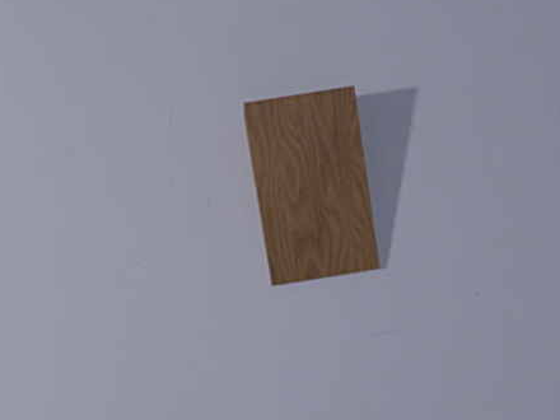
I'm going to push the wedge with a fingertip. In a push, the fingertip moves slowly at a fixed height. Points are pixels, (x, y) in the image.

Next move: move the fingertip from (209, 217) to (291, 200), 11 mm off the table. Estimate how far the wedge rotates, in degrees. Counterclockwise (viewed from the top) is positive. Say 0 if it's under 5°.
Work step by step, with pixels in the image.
In the image, it goes mostly right.
The center of mass is at (307, 165).
The push's line passes below the center of mass.
Pushing right, below the center of mass, turns it counterclockwise.
Answer: 11
